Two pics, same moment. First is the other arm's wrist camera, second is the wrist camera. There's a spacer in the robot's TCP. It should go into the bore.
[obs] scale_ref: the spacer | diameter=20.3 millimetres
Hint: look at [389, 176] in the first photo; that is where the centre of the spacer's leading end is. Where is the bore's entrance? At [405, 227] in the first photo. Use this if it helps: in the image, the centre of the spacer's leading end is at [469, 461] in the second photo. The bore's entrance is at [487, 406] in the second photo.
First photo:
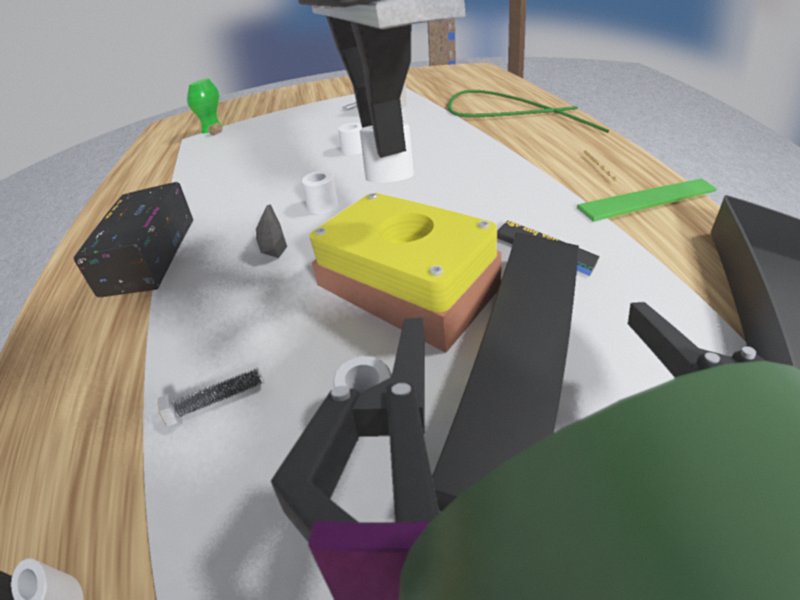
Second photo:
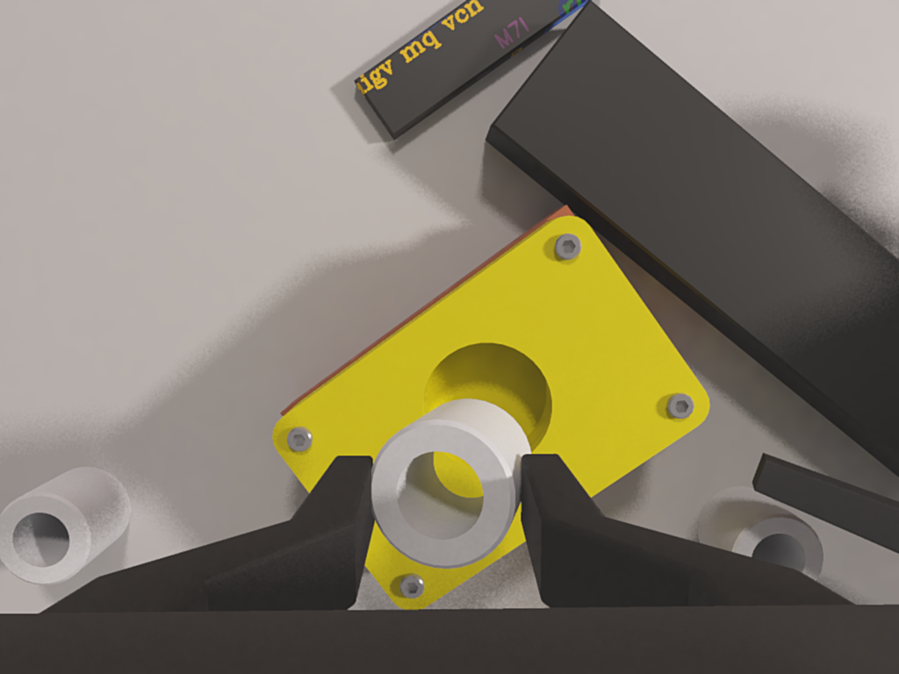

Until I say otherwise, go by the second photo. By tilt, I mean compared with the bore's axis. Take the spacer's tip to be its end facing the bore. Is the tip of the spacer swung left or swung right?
It's swung right.
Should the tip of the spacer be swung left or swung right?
It should be swung left.
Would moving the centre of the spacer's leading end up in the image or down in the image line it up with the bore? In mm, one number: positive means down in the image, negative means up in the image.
-3.3
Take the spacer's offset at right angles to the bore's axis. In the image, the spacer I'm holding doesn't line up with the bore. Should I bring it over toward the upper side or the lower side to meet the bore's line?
upper
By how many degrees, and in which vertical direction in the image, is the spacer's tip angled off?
5° down
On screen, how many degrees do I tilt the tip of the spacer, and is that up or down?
5°, up
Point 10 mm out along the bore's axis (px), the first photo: [403, 207]
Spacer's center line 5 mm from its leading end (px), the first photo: [388, 164]
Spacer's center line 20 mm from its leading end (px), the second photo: [441, 493]
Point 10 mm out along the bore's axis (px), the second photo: [487, 419]
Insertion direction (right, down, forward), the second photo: [0.05, -0.13, 0.99]
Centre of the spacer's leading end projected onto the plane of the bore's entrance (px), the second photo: [472, 423]
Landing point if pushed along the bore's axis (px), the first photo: [397, 225]
